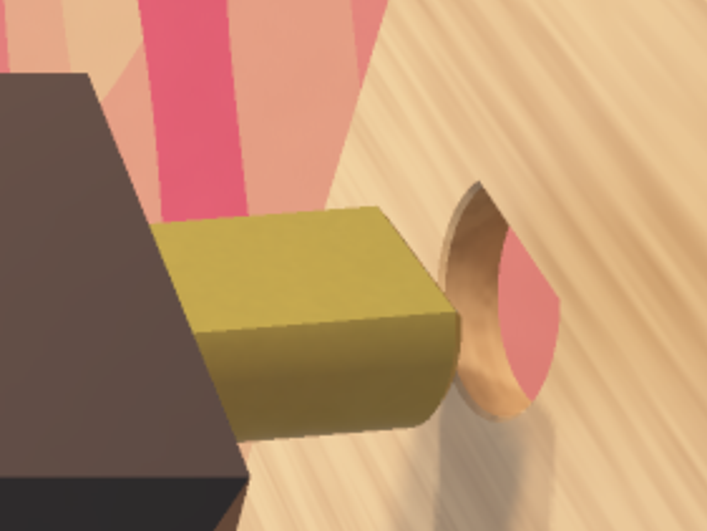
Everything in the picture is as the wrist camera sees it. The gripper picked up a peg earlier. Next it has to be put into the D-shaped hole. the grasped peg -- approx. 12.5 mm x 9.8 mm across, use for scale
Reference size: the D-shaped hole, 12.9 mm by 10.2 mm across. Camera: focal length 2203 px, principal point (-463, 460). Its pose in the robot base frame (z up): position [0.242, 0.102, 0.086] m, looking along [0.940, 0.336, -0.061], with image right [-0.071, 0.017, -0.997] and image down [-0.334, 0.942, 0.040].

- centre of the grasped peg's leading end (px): (412, 311)
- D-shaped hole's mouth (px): (495, 298)
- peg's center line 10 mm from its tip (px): (230, 326)
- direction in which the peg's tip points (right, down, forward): [1.00, -0.08, 0.05]
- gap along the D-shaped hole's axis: 5 mm
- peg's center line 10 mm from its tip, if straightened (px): (230, 318)
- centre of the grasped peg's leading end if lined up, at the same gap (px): (405, 301)
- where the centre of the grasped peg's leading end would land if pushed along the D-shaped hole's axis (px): (502, 308)
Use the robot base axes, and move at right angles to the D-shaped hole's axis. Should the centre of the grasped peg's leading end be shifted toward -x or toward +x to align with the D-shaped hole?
+x
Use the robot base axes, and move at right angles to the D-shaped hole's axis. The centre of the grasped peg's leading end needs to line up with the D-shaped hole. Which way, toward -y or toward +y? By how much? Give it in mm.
0 mm
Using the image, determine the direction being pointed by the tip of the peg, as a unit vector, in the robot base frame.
[0.01, -0.04, -1.00]
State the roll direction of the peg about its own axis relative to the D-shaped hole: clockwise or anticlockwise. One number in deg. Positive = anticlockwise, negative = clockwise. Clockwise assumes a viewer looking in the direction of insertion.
4
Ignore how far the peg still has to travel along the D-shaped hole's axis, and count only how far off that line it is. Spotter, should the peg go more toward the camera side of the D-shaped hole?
No
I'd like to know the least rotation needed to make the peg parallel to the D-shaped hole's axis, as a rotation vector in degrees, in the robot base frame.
[3, 0, 0]
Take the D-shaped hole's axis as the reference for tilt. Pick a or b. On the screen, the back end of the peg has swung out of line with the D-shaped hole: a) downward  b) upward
a
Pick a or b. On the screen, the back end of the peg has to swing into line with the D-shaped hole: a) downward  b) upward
b
